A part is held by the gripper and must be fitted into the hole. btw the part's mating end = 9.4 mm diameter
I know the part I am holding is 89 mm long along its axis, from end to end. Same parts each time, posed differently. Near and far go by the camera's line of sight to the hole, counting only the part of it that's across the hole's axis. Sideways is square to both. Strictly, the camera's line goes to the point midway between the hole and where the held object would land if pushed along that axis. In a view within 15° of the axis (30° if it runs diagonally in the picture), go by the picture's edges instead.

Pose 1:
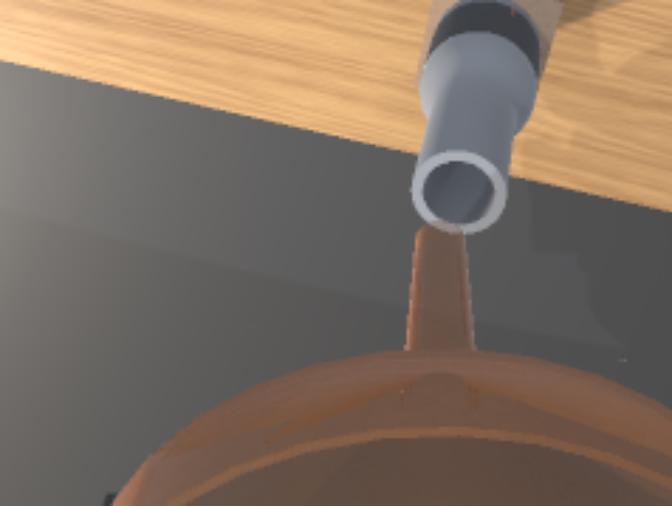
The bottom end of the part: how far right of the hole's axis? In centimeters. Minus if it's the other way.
-0.14

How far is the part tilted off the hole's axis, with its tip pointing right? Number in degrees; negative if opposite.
-5

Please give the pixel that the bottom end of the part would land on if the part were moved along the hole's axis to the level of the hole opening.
[457, 159]

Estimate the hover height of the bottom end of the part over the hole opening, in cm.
2.62

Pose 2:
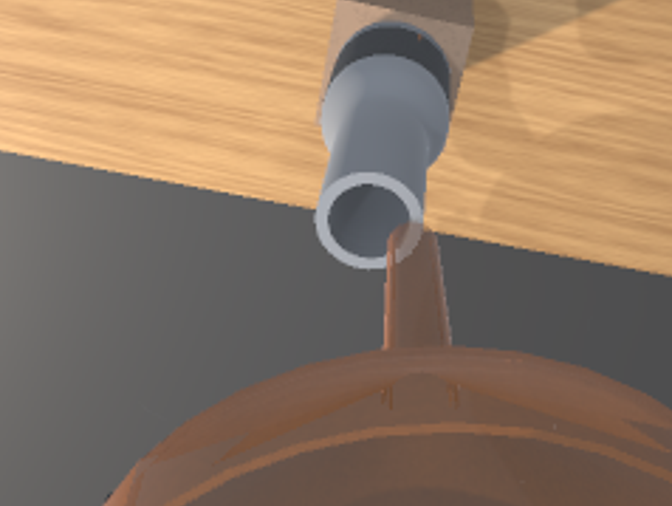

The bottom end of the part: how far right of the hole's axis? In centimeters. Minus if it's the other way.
0.70

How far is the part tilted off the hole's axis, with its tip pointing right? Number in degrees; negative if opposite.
-3

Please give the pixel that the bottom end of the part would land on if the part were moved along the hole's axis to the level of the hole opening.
[413, 235]

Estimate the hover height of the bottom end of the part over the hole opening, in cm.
0.31

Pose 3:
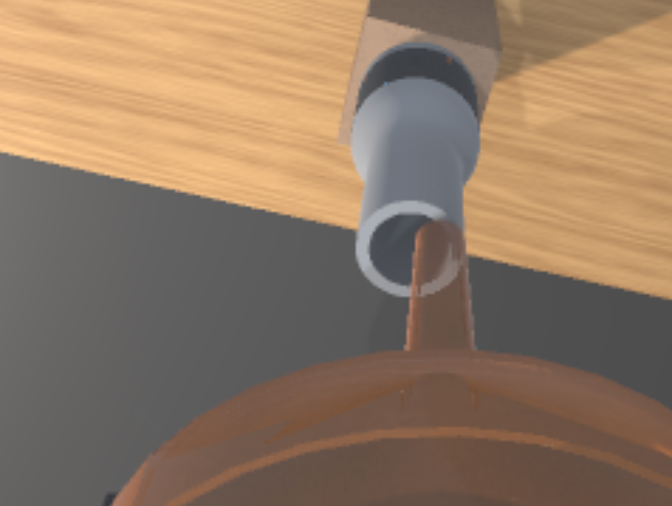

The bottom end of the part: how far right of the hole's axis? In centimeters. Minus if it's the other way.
0.45

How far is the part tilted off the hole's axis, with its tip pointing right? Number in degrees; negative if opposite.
0

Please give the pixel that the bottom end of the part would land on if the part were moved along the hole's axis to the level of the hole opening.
[440, 241]

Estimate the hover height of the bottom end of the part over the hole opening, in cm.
0.02

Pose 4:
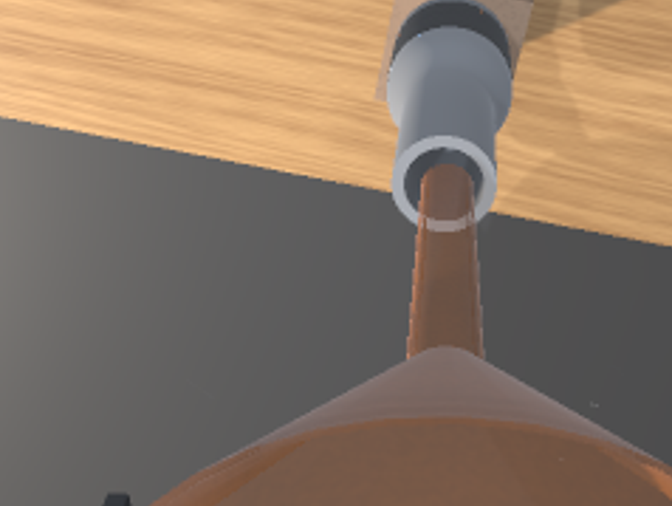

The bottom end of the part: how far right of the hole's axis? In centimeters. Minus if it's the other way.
0.05

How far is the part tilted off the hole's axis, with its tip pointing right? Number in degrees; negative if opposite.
-1

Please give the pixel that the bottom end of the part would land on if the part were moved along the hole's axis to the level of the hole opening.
[448, 156]

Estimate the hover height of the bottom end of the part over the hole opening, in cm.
1.05

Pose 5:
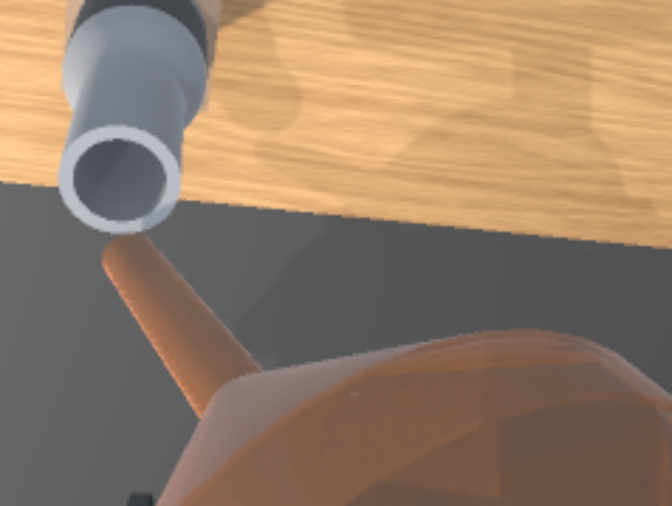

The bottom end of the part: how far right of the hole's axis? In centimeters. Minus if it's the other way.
0.25

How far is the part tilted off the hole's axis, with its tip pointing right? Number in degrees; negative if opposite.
-22

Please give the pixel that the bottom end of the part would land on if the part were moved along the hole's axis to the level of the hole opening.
[129, 251]

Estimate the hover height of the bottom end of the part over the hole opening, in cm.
0.16

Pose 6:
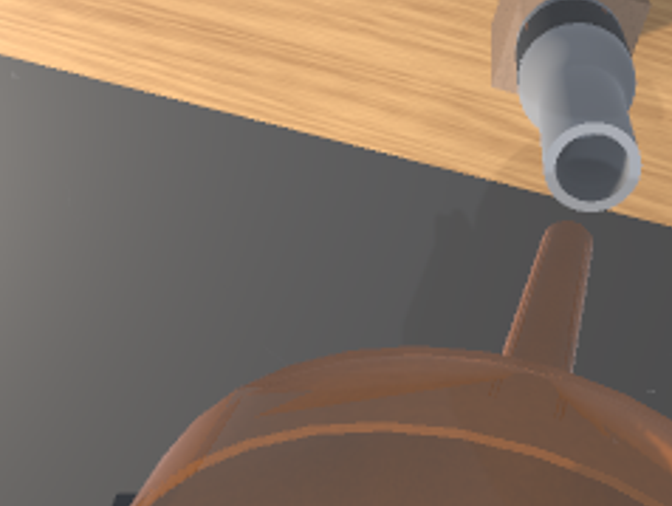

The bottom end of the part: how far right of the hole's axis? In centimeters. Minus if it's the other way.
-0.57

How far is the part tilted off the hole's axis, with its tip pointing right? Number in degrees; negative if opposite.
10

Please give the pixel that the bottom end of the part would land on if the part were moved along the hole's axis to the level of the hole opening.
[558, 169]

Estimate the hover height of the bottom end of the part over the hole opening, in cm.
2.69

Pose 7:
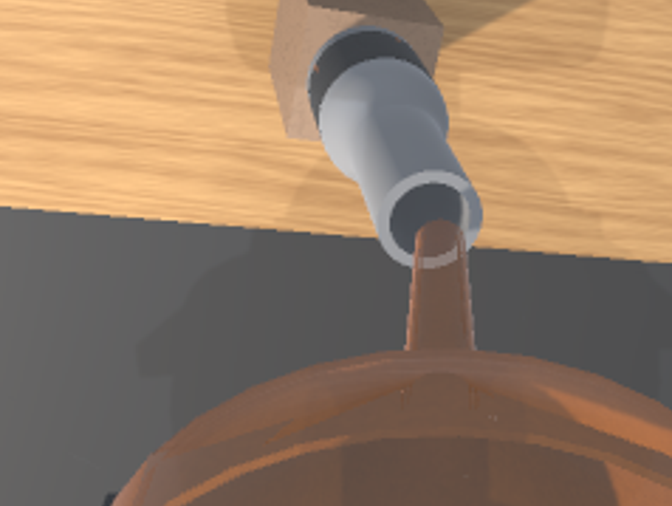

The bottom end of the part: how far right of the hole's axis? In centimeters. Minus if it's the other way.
0.00

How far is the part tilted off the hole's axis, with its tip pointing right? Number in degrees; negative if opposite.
11

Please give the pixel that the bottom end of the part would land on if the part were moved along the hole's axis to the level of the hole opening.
[435, 231]

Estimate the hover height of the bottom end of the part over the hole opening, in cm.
0.36
